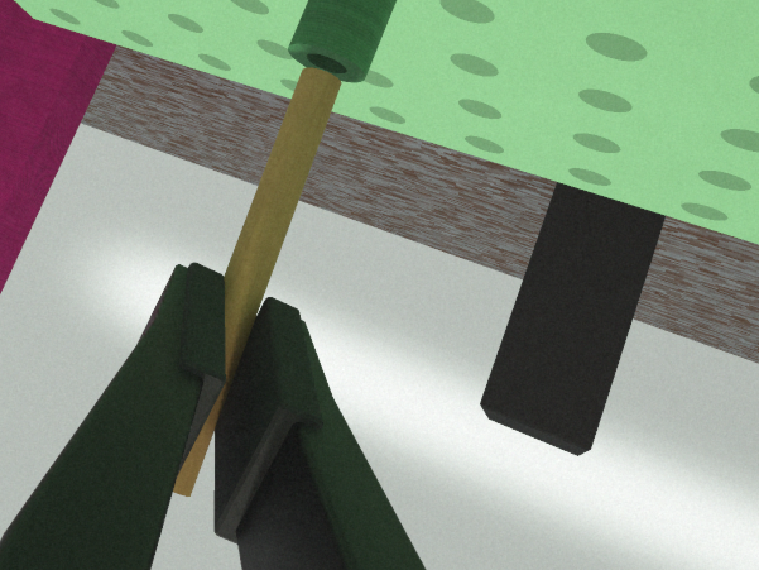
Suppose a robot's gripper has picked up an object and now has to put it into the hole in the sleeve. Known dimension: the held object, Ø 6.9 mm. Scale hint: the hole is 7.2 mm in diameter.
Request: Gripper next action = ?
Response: Swing the object's back end 2° away from the camera, pivoting on its leading end. Shift the object 1.0 mm away from the camera. Then push it straight in.
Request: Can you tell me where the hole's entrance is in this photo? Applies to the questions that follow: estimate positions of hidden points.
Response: (326, 63)
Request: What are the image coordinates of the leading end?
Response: (321, 77)
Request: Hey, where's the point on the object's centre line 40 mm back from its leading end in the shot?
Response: (236, 306)
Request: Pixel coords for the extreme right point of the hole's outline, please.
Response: (346, 71)
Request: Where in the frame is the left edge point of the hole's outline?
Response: (306, 55)
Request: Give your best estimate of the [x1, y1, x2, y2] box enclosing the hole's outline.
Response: [306, 53, 346, 73]
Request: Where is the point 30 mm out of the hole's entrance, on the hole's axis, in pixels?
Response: (257, 228)
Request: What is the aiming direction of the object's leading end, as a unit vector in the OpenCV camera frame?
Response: [0.36, -0.90, 0.25]
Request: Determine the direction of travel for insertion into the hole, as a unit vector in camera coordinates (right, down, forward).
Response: [0.39, -0.90, 0.21]
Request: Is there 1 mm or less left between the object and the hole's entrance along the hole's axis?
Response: no
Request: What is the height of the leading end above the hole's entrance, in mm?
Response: 2.8 mm
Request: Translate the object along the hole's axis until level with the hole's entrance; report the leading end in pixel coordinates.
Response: (327, 62)
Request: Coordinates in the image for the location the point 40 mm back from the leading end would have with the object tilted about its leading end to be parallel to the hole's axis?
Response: (227, 303)
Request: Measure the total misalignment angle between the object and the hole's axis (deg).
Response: 3°
